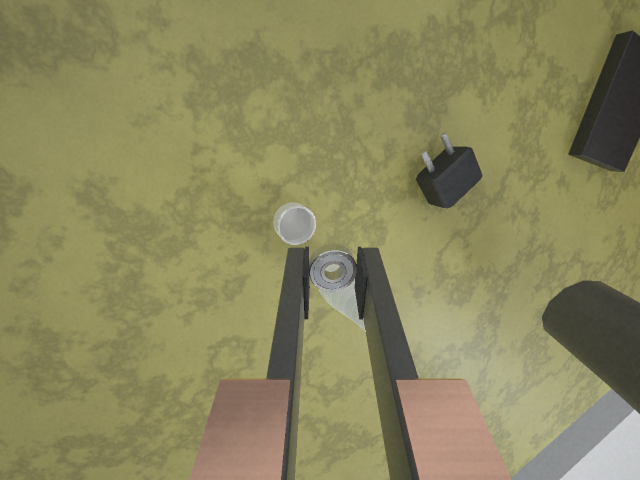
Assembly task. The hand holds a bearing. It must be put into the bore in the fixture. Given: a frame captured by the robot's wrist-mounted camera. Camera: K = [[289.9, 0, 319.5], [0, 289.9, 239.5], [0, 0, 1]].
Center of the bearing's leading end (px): [331, 264]
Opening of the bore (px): [297, 225]
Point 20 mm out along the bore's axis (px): [308, 235]
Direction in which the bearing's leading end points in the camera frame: [-0.10, -0.42, 0.90]
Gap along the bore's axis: 50.8 mm
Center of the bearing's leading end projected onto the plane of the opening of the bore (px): [298, 233]
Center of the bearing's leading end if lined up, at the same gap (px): [330, 254]
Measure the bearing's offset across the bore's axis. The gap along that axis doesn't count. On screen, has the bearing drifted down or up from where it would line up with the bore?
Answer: Down
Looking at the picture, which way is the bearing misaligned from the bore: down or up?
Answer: Down
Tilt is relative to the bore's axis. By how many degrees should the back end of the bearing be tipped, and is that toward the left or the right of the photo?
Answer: 16°, toward the right.
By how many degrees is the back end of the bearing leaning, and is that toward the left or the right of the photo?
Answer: 16°, toward the left.
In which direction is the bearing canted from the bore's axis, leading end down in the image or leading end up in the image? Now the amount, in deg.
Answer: 6° up
